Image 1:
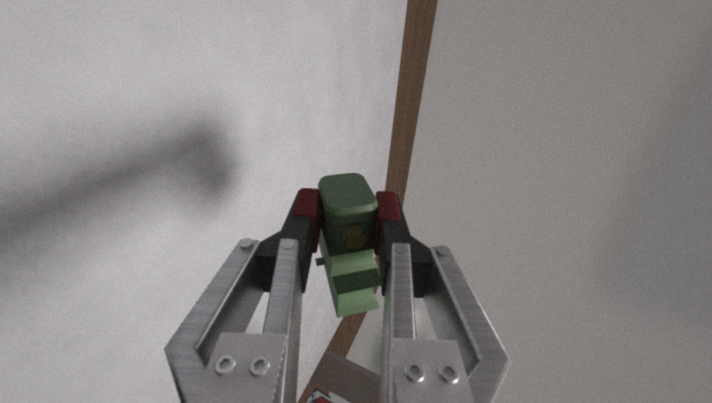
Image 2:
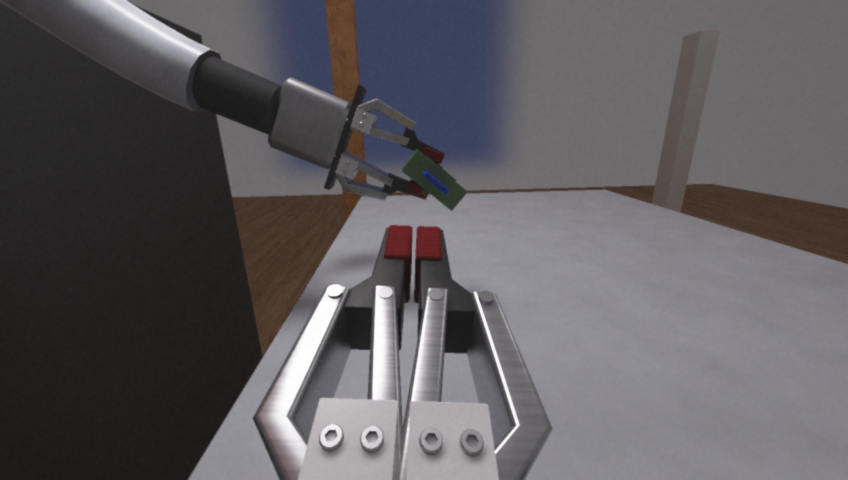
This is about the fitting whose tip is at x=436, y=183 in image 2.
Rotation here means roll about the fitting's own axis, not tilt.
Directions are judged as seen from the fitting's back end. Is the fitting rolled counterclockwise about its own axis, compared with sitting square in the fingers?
Yes

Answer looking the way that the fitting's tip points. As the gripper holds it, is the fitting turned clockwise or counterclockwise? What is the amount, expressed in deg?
Counterclockwise, 16.6°

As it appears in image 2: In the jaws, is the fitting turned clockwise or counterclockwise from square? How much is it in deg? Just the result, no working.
Clockwise, 16.6°

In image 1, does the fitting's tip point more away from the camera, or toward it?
Away

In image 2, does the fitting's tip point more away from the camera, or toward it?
Toward
